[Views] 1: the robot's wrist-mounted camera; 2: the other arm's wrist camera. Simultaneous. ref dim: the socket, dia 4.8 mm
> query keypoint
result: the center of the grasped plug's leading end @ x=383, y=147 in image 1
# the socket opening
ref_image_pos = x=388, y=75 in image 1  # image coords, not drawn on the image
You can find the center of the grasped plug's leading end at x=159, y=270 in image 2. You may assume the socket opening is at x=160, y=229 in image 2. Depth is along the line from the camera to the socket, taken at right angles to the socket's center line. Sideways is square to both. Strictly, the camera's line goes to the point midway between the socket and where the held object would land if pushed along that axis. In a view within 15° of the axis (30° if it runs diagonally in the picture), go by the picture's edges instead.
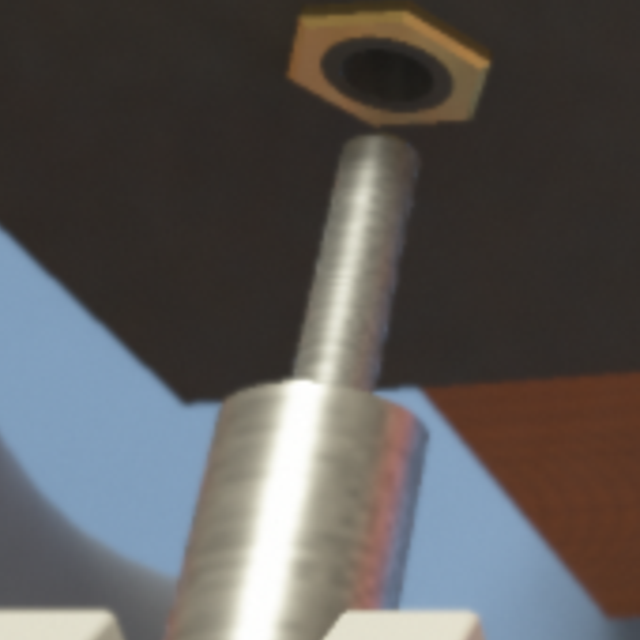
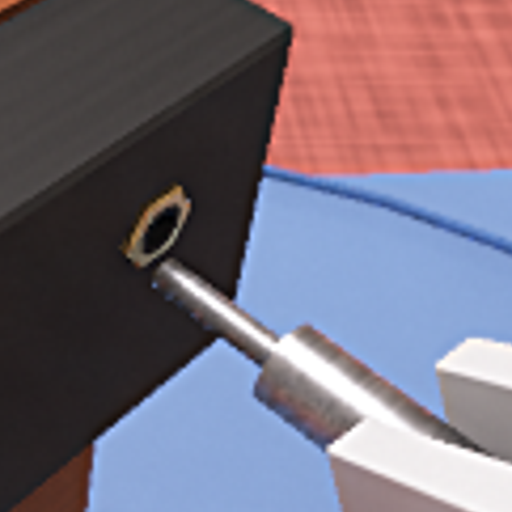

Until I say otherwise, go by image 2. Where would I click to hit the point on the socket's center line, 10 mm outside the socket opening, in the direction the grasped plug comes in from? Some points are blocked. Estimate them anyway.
x=228, y=276
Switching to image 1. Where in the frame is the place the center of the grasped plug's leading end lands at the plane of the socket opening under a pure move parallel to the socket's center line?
x=389, y=121
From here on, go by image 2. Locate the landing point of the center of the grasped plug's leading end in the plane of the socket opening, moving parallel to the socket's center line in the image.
x=147, y=261
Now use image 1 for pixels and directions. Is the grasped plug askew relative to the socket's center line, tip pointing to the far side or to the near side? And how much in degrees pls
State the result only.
1.2 degrees to the near side
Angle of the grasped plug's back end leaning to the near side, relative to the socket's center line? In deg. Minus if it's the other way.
-1.2
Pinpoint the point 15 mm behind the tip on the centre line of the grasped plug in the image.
x=335, y=377
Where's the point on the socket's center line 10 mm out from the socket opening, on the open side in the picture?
x=355, y=223
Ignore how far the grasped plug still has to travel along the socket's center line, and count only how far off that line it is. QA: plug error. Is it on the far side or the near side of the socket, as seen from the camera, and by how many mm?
Far side, 4.4 mm
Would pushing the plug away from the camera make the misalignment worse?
Yes
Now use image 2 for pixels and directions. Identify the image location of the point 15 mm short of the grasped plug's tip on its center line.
x=261, y=345
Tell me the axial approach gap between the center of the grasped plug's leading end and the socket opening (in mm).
1.8
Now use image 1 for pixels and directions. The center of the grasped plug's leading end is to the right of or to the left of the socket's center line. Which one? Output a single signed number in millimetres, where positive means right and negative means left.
0.6
